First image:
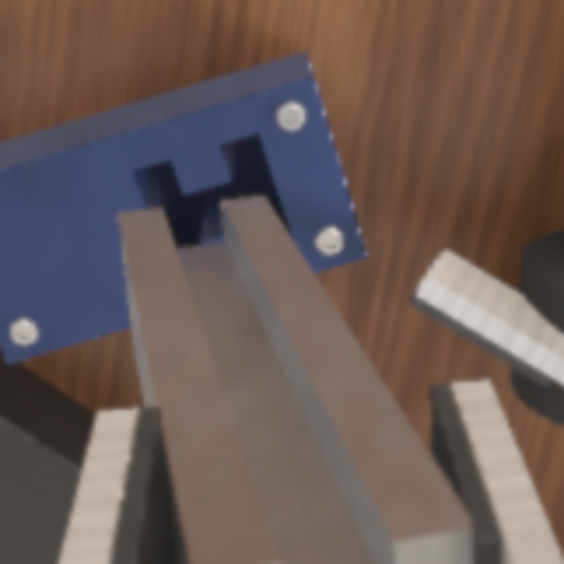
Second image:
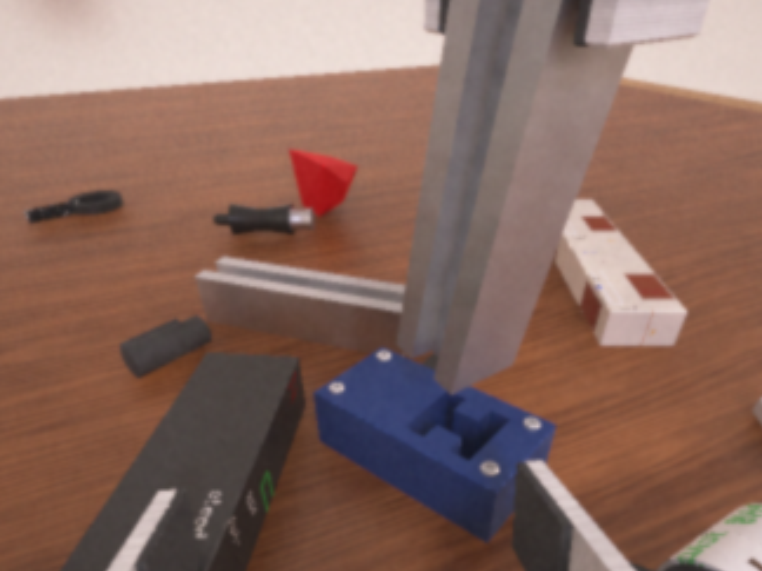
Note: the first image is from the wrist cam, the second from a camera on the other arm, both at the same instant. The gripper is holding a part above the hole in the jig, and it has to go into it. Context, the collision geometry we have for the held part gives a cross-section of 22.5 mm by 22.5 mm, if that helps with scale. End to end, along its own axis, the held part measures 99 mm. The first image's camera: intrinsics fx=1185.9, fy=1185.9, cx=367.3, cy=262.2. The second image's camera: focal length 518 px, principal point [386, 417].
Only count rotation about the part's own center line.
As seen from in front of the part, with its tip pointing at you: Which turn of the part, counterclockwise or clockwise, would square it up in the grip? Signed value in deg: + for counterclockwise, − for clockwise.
0.1
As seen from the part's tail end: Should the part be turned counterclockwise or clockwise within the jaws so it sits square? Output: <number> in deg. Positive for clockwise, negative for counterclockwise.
0.1
